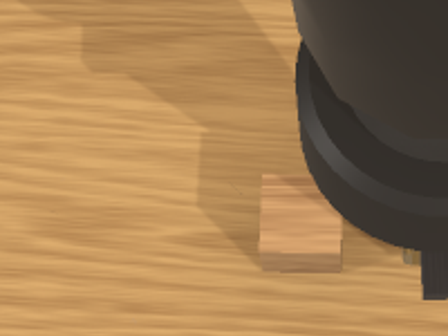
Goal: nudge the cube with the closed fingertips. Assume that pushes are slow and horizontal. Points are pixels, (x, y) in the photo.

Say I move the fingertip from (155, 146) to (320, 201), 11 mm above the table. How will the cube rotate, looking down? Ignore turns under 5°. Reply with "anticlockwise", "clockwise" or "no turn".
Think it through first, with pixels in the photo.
In the photo, it goes mostly right.
The center of mass is at (302, 224).
The push's line passes above the center of mass.
Pushing right, above the center of mass, turns it clockwise.
Answer: clockwise
